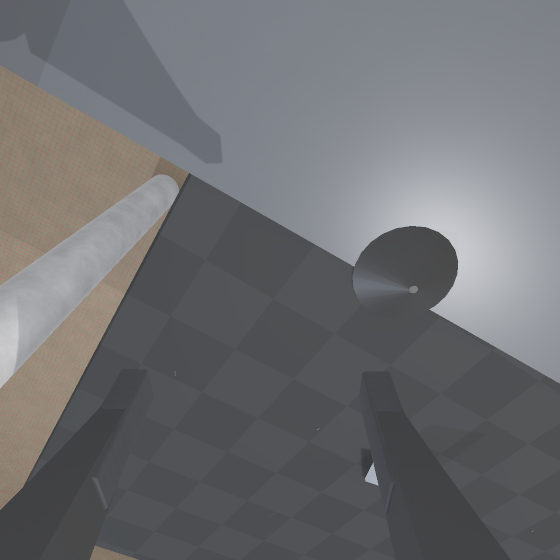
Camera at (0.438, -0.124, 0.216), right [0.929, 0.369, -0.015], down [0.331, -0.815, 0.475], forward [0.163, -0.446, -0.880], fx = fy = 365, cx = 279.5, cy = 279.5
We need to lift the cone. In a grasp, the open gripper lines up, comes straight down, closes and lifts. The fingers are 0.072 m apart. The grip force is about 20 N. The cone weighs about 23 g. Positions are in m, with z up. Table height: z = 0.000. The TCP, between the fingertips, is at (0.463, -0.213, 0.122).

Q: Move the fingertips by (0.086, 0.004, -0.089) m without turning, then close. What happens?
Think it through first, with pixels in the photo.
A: Open fingertips: (345, 312) and (466, 312)
Their height above the table: 0.033 m
Way in: clear.
Between the pads: nothing. They close 0.014 m short of it.
Answer: The fingers miss it, and close on air.
